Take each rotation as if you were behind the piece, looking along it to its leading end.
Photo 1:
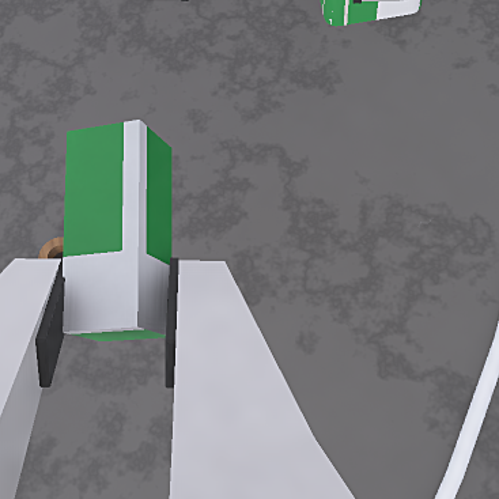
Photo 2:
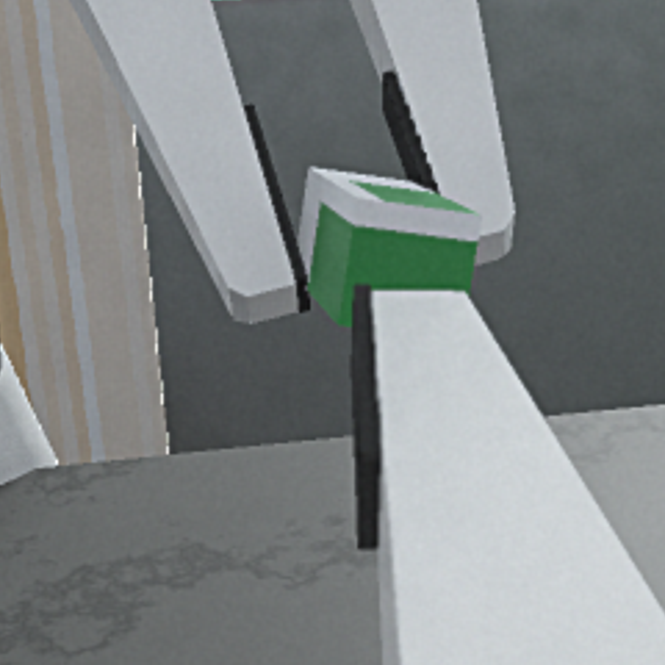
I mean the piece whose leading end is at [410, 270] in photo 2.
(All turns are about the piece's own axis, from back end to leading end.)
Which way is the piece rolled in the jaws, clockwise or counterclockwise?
counterclockwise
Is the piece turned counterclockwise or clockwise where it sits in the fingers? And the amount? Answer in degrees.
counterclockwise, 22 degrees
